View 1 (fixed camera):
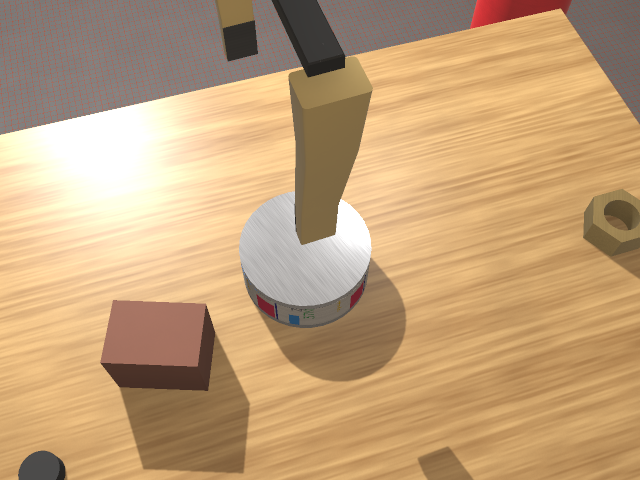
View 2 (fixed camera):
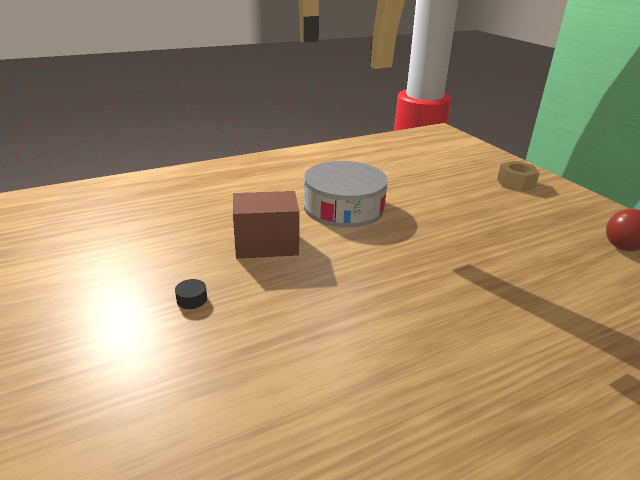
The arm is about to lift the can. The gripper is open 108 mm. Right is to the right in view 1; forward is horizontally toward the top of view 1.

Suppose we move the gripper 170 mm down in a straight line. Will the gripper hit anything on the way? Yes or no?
Yes
